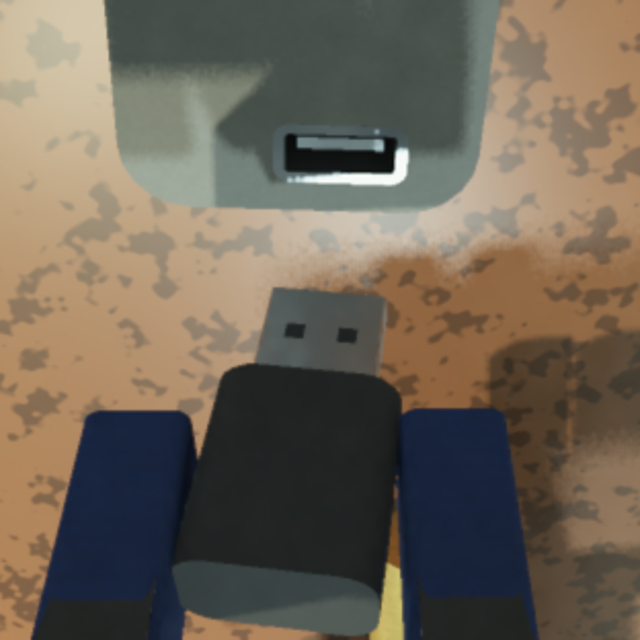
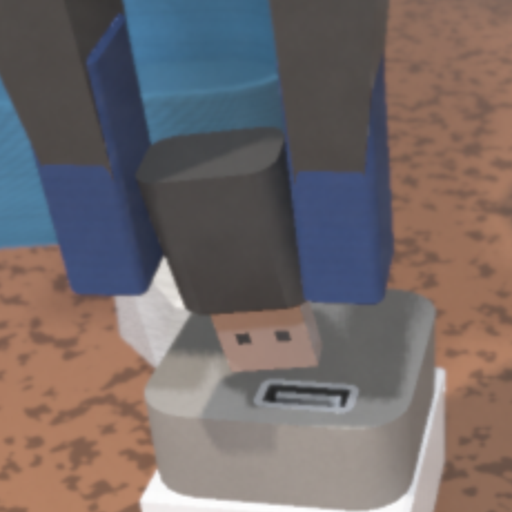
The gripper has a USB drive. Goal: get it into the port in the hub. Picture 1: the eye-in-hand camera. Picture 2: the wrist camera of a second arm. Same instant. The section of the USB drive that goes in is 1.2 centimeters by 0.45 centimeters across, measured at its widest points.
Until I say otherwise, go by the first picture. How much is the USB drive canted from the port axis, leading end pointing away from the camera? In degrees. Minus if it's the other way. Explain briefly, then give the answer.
Leading end at (329, 304)
30 mm back along its center line: (278, 582)
If it were straight, that would be at (326, 549)
The difference has a component of 39.9 px further from the camera
At about 7.9 px/mm, that's 39.9 / 7.9 = 5.1 mm
Its rear end leans asin(5.1 / 30) = 10° that way, so its leading end points nearer to the camera
Answer: -10
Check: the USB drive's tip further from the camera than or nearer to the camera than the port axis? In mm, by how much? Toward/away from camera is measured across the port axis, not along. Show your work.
The first picture: leading end at (329, 304), port at (340, 154)
The second picture: leading end at (277, 359), port at (306, 395)
Let g be the gap along the axis, d the offset away from the first picture's camera, and s the offset to the right in the first picture
s ≈ -1.0 mm
In the first picture it looks 15.7 mm out along the axis: 0.52 g + 0.85 d + 0.01 s = 15.7
In the second picture it looks 5.2 mm out along the axis: 0.84 g - 0.53 d - 0.13 s = 5.2
Solving: g = 12.8 mm, d = 10.7 mm
Answer: 10.7 mm further
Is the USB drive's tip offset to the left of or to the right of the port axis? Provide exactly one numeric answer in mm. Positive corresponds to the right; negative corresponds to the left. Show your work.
Leading end at (329, 304), port at (340, 154)
Gap along the axis ≈ 12.8 mm
Pushed straight in, it lands at (330, 232)
Its miss has a component of 9.1 px to the left
Scale that way ≈ 8.81 px/mm
Offset = 9.1 / 8.81 = 1.0 mm
Answer: -1.0
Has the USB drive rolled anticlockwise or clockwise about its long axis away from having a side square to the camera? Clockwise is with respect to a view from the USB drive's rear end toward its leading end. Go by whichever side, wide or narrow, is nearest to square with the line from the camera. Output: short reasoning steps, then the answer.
Across its leading end, its midline runs from (273, 299) to (386, 309)
Square to the camera, that would run from (273, 293) to (385, 314)
So it's rolled about 8° anticlockwise
Answer: Anticlockwise
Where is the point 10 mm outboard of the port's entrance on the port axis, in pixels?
(340, 205)
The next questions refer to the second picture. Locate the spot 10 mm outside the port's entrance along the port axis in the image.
(302, 337)
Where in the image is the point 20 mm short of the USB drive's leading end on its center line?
(236, 235)
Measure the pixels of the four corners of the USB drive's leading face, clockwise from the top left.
(237, 351), (323, 345), (318, 367), (230, 373)
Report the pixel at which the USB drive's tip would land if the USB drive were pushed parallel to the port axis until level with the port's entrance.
(284, 437)
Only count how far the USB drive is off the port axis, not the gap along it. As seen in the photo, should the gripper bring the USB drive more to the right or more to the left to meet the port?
It should bring it more to the right.
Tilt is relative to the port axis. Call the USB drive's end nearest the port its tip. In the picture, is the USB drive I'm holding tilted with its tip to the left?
No
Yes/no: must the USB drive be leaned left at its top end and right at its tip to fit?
no
